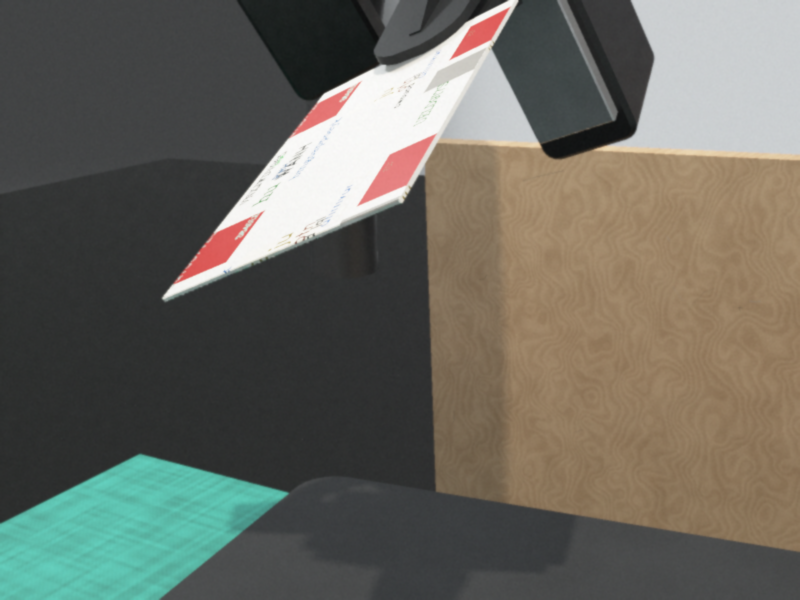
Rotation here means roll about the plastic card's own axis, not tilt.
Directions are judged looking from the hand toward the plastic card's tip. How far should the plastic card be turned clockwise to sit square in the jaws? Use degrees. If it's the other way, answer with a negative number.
-4.7
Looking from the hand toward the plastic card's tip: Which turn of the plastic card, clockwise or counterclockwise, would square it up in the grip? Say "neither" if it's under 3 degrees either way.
Counterclockwise
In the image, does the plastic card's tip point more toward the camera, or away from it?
Toward
